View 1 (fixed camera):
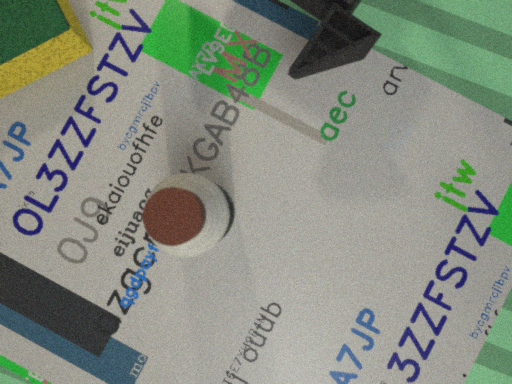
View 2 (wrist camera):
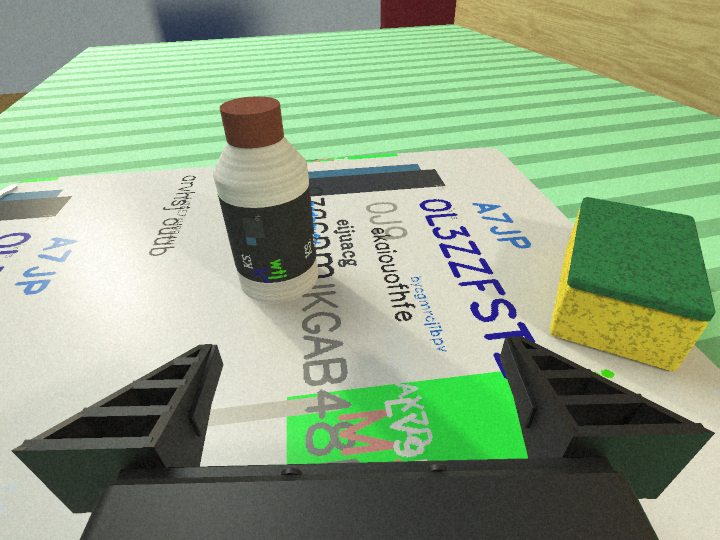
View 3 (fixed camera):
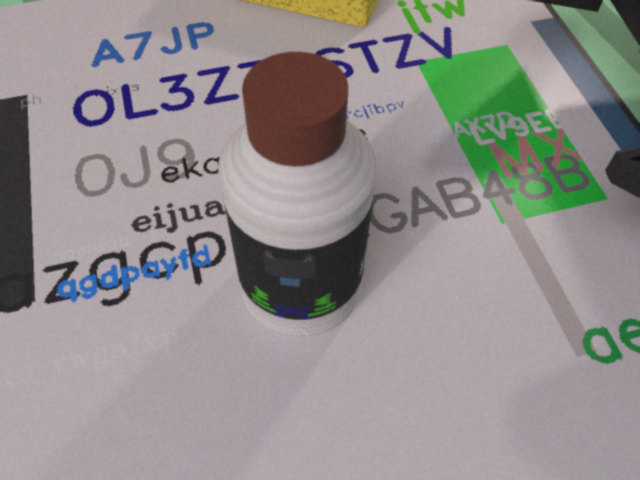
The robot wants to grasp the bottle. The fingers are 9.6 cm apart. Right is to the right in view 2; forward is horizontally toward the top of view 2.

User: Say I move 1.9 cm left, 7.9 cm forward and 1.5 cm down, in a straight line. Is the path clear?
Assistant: Yes

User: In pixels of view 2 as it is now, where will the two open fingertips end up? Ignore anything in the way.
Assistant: [229, 255] and [417, 250]

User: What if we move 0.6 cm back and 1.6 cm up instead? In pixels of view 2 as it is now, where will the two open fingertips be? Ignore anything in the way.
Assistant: [204, 334] and [516, 327]

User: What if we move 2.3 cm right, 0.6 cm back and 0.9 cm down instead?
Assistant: [288, 384] and [569, 377]

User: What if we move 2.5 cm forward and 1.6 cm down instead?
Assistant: [245, 333] and [478, 327]

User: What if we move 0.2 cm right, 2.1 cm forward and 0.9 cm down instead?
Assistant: [243, 329] and [487, 323]
